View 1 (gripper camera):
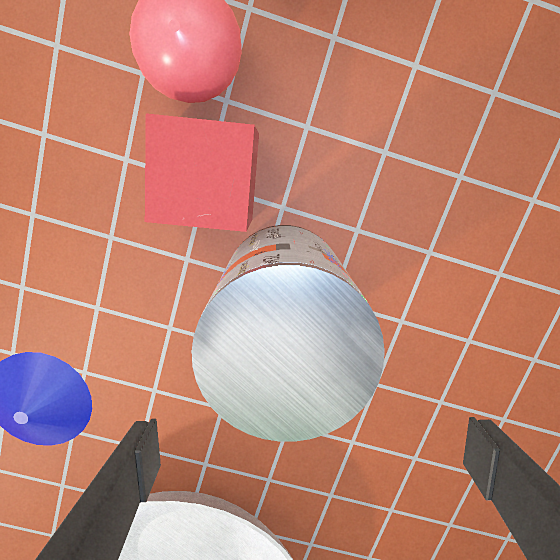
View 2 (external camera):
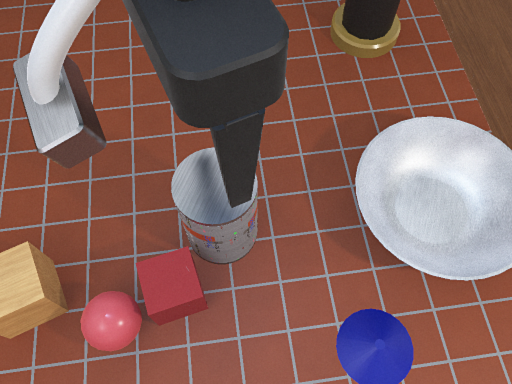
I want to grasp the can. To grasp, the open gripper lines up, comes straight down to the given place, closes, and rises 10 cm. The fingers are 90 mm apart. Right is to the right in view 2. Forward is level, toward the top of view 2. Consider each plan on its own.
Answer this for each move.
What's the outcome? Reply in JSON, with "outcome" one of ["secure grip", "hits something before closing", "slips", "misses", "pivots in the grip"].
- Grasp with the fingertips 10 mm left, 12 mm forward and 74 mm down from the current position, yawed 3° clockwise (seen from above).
{"outcome": "hits something before closing"}
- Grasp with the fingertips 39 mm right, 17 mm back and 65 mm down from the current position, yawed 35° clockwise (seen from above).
{"outcome": "slips"}
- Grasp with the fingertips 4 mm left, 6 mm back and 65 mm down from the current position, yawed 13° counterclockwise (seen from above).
{"outcome": "secure grip"}
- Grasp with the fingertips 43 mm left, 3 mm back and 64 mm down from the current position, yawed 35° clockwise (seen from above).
{"outcome": "slips"}
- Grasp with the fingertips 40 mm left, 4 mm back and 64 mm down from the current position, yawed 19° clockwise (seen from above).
{"outcome": "slips"}
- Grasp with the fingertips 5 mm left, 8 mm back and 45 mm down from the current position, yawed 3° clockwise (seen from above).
{"outcome": "secure grip"}
